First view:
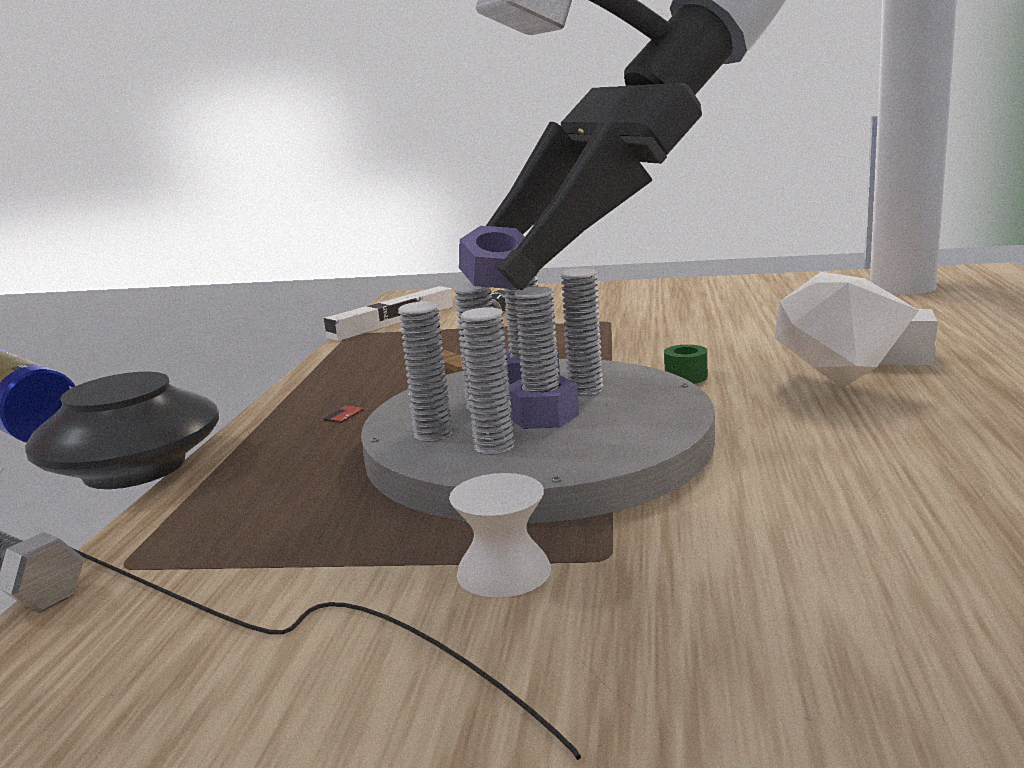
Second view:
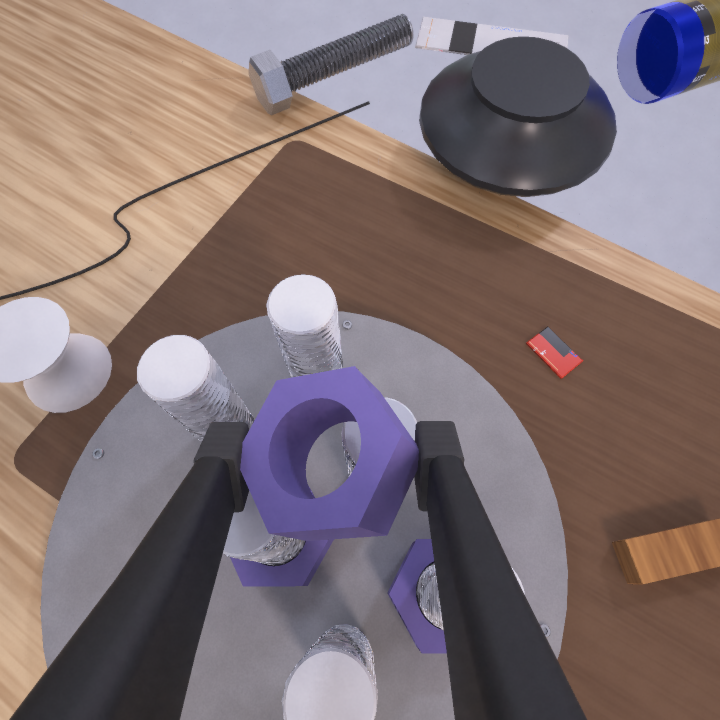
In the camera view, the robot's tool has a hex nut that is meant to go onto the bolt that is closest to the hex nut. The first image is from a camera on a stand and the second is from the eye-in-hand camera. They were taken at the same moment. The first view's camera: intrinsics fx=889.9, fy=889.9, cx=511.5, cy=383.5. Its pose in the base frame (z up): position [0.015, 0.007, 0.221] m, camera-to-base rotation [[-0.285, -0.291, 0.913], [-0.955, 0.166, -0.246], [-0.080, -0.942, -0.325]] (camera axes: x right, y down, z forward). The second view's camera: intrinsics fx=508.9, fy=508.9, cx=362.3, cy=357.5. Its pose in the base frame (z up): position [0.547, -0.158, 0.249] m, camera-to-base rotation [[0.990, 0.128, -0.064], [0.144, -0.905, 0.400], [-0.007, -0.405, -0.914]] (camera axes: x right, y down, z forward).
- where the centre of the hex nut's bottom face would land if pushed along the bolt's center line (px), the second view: [347, 471]
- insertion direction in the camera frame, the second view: [0.01, 0.41, 0.91]
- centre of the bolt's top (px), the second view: [381, 432]
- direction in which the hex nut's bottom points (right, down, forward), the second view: [0.36, 0.39, 0.85]
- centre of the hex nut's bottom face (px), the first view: [494, 271]
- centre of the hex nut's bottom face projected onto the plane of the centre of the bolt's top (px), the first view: [495, 285]
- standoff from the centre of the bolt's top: 8.9 mm
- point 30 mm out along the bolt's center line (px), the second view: [384, 399]
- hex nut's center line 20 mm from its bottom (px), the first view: [496, 242]
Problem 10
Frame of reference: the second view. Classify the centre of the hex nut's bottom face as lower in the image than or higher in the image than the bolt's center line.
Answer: lower
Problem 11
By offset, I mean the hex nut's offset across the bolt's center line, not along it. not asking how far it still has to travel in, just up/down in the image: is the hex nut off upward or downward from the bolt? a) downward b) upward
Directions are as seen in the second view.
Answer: a
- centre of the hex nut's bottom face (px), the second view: [345, 464]
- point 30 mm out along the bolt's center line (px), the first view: [467, 237]
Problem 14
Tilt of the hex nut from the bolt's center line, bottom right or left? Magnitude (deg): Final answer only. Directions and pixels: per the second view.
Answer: right, 21 degrees
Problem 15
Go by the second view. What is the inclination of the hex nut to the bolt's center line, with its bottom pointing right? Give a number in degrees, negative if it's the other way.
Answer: +21
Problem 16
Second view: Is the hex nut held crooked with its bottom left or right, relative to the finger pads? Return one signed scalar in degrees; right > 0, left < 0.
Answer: +21
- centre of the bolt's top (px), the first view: [472, 285]
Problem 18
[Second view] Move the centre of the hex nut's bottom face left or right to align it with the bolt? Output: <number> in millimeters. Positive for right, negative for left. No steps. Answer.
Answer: +10.0
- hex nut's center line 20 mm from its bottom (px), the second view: [314, 446]
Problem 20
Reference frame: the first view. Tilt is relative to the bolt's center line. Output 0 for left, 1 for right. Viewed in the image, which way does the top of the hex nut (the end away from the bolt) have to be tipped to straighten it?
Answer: 0
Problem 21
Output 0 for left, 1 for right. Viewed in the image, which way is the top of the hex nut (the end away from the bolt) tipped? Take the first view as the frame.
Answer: 1
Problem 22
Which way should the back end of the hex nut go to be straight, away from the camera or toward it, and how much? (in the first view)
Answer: Away from the camera, 19 degrees.
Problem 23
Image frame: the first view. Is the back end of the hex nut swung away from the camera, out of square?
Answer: No
